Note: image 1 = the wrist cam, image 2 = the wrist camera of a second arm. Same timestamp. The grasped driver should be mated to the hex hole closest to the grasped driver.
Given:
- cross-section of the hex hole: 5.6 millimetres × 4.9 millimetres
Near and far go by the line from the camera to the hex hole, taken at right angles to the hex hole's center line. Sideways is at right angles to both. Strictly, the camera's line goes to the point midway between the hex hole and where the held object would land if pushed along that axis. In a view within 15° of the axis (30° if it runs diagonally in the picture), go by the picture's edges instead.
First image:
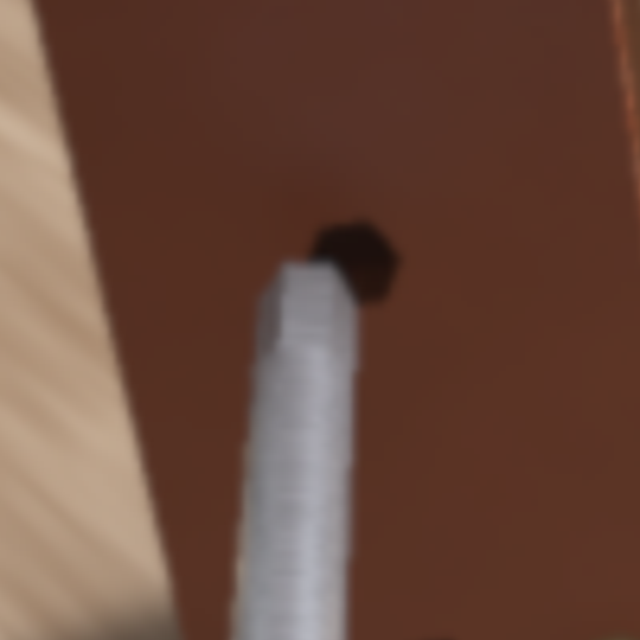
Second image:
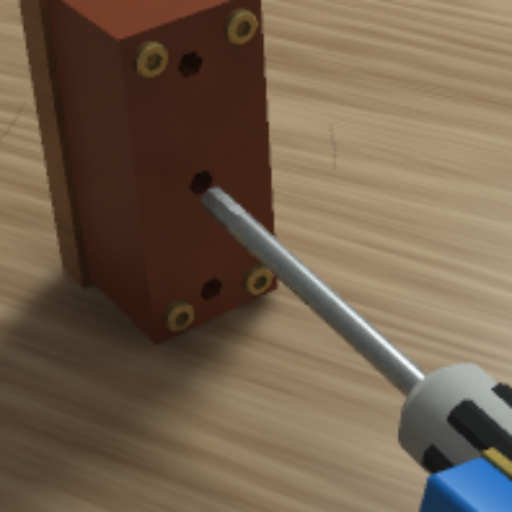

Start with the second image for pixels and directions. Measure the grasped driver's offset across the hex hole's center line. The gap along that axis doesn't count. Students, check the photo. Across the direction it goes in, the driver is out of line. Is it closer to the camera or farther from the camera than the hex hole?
Closer
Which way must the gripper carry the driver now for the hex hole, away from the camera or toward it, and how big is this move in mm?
Away from the camera, 2.0 mm.
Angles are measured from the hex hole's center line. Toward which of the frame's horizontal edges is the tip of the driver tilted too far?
Toward the top edge
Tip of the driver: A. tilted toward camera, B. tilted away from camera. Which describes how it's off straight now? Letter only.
A
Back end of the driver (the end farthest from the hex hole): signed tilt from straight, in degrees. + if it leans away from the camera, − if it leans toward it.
3°
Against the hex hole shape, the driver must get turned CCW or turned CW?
CCW
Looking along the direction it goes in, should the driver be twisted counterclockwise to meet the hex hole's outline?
Yes.
